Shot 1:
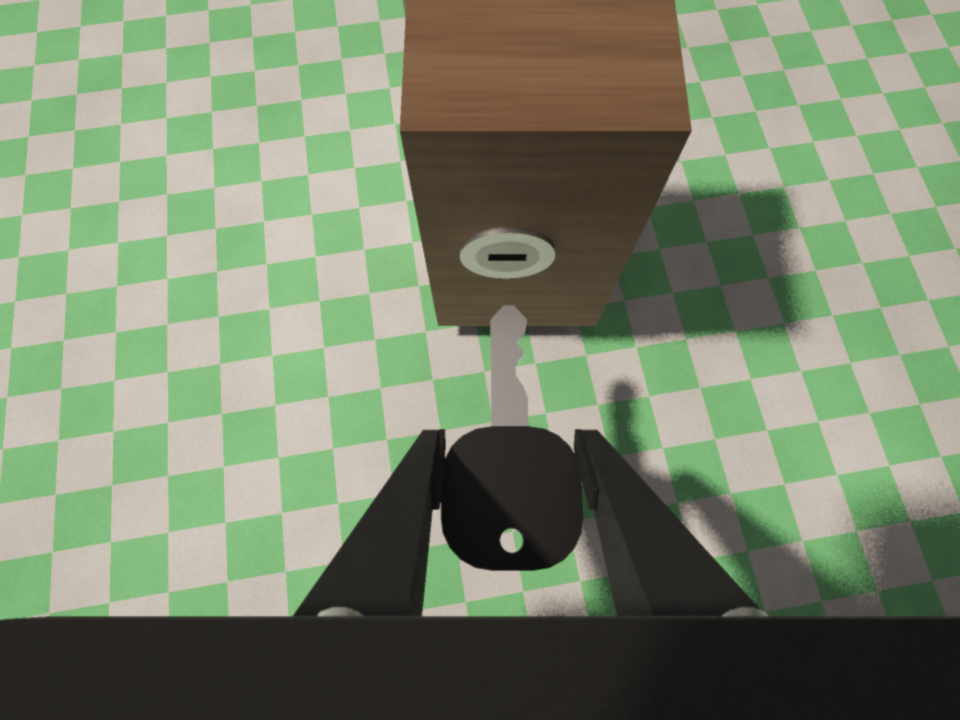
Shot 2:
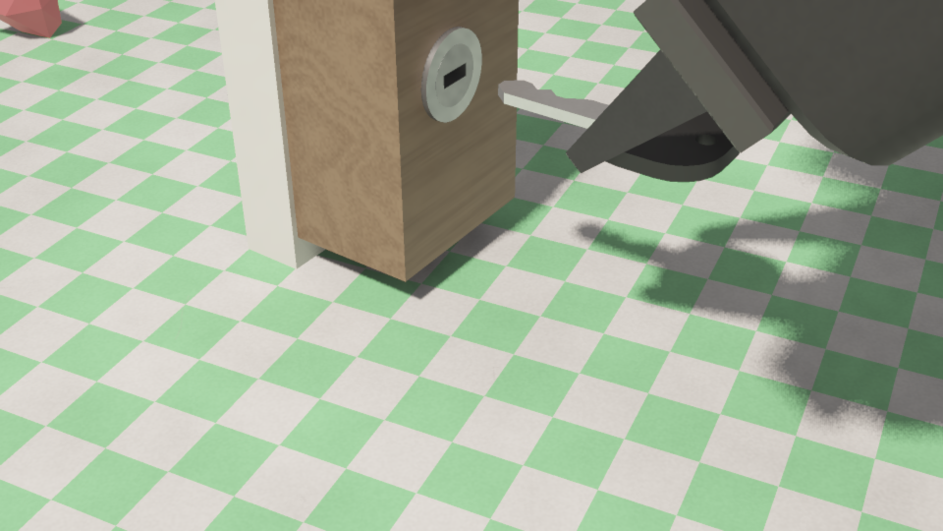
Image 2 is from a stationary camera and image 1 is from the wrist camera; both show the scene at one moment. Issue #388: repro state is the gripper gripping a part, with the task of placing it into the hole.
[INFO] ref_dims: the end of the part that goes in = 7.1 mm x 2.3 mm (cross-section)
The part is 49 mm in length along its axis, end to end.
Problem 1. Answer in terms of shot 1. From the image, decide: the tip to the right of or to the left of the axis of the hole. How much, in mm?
0.1 mm right
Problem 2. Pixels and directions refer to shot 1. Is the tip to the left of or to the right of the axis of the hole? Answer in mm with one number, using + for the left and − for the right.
-0.1
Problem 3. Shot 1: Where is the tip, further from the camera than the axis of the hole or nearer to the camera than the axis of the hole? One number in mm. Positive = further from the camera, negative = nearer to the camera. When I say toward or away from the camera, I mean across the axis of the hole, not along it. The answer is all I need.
-0.3
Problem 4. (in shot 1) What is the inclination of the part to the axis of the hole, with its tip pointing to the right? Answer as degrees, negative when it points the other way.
0
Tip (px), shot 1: [508, 307]
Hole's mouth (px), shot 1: [507, 257]
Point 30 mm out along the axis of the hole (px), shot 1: [509, 399]
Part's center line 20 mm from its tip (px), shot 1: [509, 406]
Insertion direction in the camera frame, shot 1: [0.00, -0.95, 0.31]
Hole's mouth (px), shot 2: [454, 75]
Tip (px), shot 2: [501, 87]
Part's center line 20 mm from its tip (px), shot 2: [588, 113]
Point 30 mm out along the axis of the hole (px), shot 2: [582, 113]
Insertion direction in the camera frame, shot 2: [-0.82, -0.32, 0.48]
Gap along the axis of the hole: 11.3 mm
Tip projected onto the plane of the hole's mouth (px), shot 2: [455, 74]
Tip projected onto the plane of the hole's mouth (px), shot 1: [507, 256]
